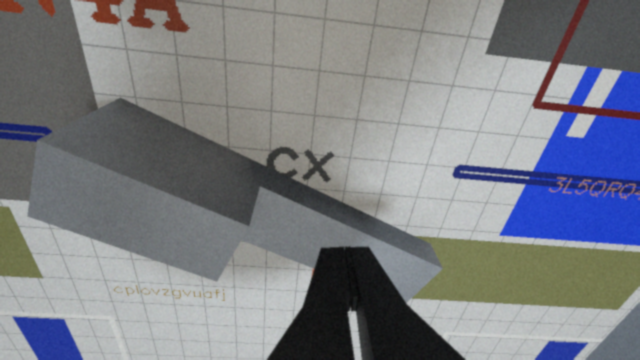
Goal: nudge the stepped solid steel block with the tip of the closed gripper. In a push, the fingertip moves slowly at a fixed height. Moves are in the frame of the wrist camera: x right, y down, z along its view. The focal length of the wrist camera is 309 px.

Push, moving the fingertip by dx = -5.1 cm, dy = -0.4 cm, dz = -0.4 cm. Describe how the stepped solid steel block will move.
It slides along with almost no turn.

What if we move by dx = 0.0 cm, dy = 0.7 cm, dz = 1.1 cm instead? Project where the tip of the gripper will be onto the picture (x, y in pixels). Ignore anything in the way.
(341, 264)

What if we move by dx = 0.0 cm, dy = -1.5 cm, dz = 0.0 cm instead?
(344, 209)

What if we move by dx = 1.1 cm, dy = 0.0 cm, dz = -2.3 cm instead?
(392, 273)
